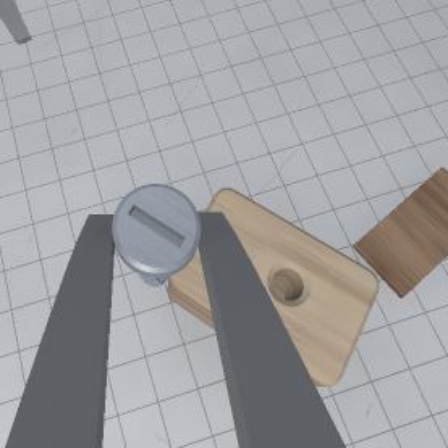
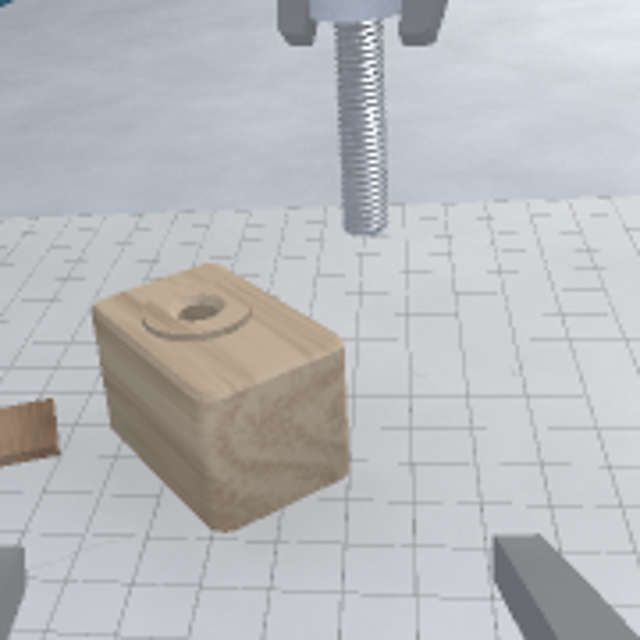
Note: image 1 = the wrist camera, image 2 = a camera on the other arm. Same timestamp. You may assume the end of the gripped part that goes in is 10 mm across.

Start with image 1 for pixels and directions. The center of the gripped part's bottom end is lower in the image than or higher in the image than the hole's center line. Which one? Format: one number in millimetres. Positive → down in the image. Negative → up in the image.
-0.6
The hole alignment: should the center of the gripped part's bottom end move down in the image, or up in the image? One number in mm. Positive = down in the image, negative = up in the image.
0.6
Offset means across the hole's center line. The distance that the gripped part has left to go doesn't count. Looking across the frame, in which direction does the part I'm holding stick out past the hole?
To the left.
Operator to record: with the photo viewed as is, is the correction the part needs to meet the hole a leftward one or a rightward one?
Rightward
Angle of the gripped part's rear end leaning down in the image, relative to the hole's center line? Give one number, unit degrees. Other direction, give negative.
0
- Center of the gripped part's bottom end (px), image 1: (154, 269)
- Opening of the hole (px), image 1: (289, 283)
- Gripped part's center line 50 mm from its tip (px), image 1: (156, 230)
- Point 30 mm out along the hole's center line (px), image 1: (311, 267)
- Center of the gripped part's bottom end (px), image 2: (365, 228)
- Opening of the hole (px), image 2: (196, 307)
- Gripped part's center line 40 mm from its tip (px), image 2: (359, 45)
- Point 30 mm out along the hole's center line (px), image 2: (183, 194)
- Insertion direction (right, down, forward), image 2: [0.11, 0.90, 0.43]
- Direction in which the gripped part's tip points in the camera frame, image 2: [0.11, 0.90, 0.43]
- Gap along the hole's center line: 25.6 mm
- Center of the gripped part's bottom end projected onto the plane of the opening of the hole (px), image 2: (369, 331)
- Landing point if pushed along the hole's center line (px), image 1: (153, 282)
